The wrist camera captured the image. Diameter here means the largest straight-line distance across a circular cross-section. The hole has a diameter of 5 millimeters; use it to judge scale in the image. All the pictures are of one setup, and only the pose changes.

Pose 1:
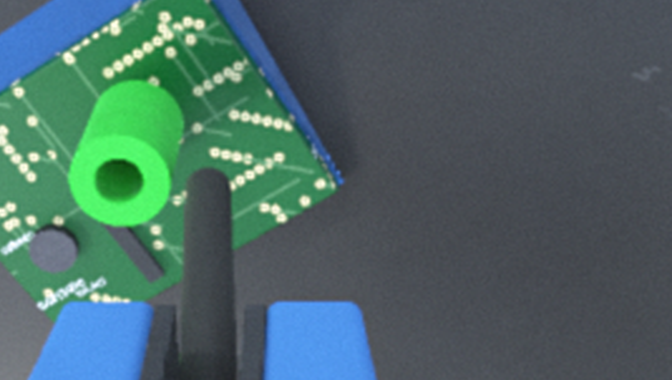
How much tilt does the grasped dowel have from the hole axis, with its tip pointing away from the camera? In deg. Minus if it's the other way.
-2
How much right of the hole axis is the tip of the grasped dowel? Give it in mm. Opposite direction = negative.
+8.7
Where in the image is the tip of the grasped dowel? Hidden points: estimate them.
(208, 185)
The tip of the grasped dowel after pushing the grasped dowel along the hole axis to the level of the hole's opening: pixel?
(208, 183)
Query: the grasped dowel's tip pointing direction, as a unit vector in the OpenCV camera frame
[-0.07, -0.51, 0.86]

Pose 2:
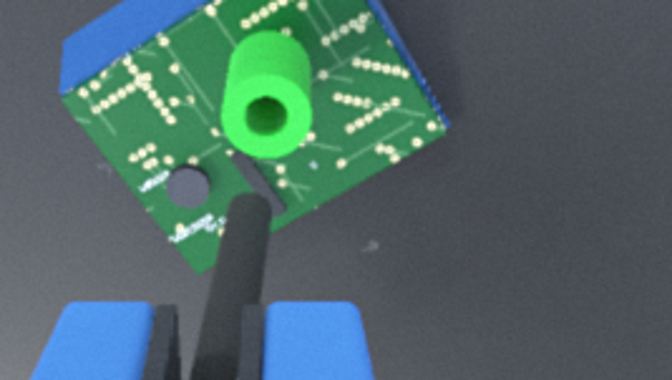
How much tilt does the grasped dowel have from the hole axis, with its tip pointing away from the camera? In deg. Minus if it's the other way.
+2
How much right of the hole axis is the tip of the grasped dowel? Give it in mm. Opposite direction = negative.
-1.0
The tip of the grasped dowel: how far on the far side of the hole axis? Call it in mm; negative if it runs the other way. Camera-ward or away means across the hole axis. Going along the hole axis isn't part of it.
+3.4
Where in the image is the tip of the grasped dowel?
(249, 210)
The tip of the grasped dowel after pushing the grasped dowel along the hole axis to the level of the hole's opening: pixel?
(255, 144)
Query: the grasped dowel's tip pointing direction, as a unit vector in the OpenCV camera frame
[0.03, -0.44, 0.90]

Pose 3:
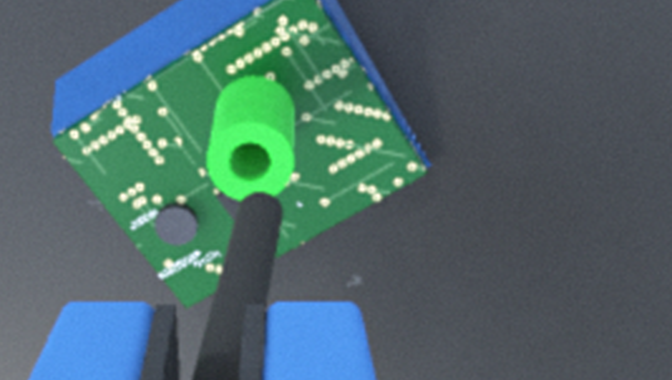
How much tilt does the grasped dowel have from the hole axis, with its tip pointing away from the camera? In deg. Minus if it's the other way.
+2
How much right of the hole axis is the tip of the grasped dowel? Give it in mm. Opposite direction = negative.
+1.6
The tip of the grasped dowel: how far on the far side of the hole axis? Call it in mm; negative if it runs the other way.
-3.4
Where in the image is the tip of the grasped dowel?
(261, 209)
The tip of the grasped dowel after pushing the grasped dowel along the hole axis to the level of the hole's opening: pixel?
(266, 136)
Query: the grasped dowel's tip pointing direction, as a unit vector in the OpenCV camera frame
[0.06, -0.44, 0.90]

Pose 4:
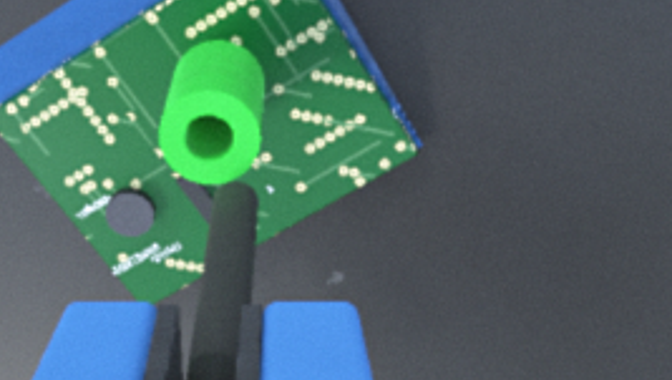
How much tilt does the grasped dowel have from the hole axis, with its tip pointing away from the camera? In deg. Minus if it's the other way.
0
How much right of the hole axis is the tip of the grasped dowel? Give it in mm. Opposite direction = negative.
+3.5
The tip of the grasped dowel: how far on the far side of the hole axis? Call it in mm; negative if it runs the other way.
+5.7
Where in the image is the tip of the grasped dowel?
(236, 199)
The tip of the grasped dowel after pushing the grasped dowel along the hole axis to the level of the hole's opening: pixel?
(236, 194)
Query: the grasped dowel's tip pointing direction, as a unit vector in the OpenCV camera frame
[0.00, -0.47, 0.88]

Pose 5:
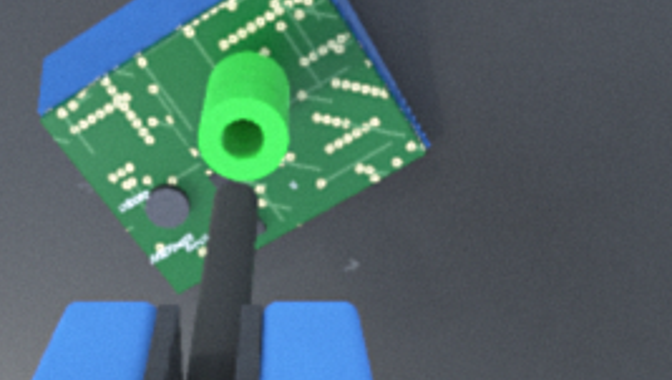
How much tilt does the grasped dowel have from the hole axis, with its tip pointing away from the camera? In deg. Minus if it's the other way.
0
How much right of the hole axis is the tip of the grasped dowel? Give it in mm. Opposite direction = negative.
0.0
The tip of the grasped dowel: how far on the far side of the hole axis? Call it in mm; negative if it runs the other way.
0.0
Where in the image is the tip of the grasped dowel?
(236, 199)
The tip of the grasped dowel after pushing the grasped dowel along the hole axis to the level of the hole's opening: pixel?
(243, 139)
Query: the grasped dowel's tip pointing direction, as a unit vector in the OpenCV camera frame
[0.00, -0.47, 0.88]

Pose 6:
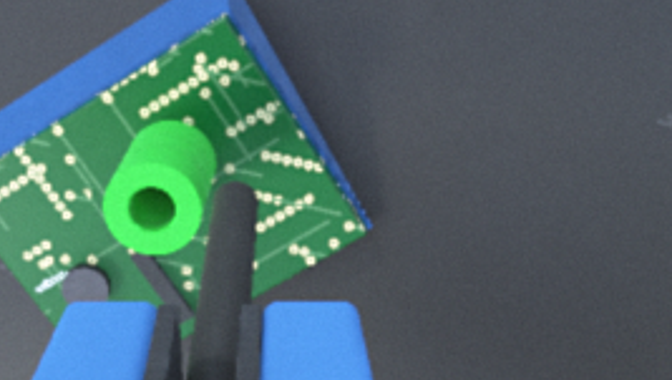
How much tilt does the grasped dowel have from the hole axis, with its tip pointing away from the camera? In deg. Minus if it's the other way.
-5
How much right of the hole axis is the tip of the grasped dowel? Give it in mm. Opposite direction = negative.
+7.8
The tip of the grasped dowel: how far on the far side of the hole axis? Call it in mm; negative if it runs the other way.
-4.6
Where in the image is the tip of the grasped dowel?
(236, 199)
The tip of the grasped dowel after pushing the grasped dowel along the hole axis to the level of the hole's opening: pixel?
(237, 194)
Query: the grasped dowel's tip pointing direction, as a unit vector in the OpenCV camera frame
[0.00, -0.47, 0.88]

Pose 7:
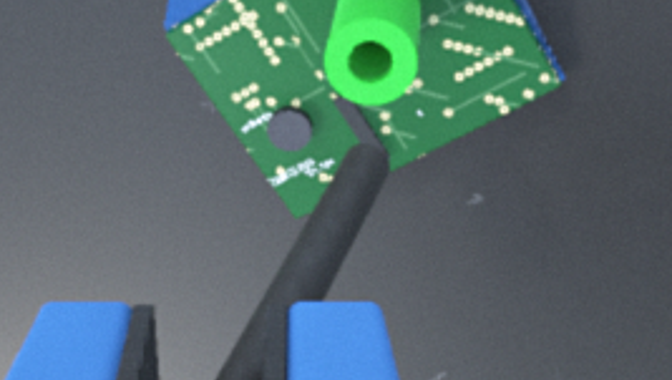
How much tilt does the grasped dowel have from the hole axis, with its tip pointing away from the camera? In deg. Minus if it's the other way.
-8
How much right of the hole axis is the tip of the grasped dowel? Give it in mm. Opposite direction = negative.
+1.4
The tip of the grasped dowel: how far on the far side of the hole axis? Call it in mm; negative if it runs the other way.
+2.4
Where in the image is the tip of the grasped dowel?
(369, 160)
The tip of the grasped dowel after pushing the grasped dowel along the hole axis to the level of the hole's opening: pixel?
(379, 84)
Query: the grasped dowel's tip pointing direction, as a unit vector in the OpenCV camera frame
[0.33, -0.58, 0.74]
